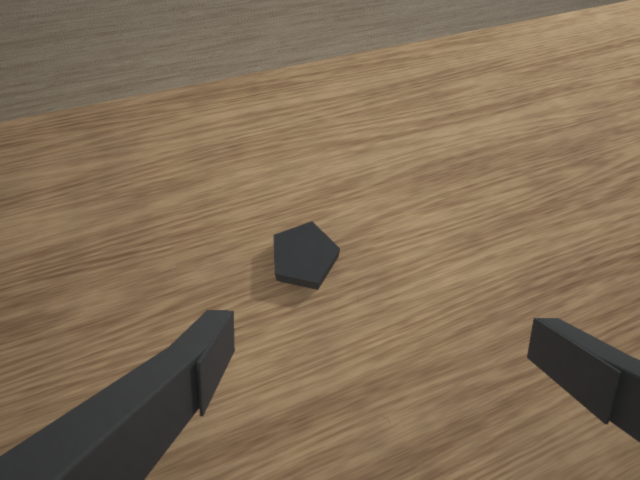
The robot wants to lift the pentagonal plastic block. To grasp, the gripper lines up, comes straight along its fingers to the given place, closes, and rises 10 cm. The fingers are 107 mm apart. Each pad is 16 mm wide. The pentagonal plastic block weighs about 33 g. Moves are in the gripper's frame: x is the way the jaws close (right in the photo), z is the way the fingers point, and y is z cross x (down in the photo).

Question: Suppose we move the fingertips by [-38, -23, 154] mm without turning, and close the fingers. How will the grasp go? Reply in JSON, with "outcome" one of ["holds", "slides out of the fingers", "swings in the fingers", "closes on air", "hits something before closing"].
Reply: {"outcome": "closes on air"}

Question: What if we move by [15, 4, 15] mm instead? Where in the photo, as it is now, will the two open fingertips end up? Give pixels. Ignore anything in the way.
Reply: [282, 322] and [539, 328]

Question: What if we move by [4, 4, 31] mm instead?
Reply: [260, 306] and [491, 311]
